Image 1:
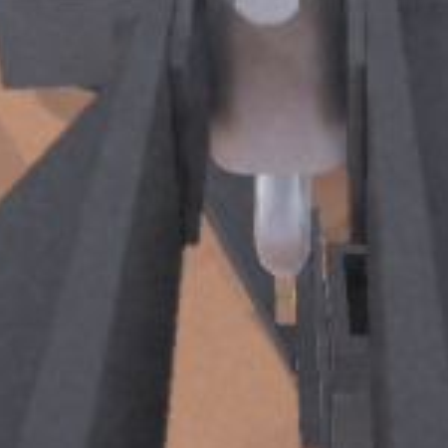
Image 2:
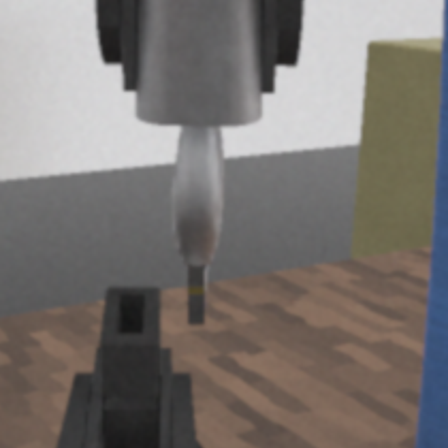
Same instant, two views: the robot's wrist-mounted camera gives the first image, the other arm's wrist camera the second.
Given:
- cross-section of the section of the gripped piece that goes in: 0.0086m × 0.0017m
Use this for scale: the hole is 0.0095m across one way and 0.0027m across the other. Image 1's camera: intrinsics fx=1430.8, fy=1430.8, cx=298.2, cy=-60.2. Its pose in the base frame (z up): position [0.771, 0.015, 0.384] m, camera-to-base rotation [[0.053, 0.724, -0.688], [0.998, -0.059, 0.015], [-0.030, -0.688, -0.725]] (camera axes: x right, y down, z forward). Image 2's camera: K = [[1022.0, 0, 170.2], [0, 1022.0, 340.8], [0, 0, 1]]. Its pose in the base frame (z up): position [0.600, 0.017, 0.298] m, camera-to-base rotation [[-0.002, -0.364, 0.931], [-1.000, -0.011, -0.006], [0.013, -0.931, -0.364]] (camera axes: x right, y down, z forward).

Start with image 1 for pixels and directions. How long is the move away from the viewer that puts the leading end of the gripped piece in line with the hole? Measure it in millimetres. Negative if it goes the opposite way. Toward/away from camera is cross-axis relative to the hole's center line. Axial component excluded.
0
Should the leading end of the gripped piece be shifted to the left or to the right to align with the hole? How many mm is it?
7 mm right
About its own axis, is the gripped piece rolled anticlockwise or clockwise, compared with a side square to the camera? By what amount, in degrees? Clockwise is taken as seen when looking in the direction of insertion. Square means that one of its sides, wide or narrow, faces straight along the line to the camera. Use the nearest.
3° clockwise
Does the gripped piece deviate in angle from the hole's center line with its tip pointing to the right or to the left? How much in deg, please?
0°
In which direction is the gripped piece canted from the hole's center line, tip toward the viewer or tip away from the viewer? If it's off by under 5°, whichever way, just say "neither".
neither
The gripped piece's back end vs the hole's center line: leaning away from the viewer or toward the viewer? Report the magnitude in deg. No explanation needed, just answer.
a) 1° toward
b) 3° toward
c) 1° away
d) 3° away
d
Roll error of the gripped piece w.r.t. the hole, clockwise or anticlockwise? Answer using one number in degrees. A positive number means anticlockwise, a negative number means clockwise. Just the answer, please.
-3
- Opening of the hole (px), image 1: x=360, y=291
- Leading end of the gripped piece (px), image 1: x=287, y=288
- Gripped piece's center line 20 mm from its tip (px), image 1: x=281, y=136
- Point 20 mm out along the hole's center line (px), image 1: x=361, y=148
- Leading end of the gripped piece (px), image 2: x=197, y=305
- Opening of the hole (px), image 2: x=131, y=311
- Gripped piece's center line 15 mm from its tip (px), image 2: x=198, y=171
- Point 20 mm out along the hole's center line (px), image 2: x=127, y=126
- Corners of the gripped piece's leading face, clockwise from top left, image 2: x=191, y=287, x=206, y=287, x=204, y=325, x=188, y=324
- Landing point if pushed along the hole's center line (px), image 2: x=197, y=312
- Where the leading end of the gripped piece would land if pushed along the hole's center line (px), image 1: x=287, y=294
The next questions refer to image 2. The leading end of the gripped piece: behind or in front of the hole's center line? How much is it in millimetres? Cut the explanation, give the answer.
0 mm
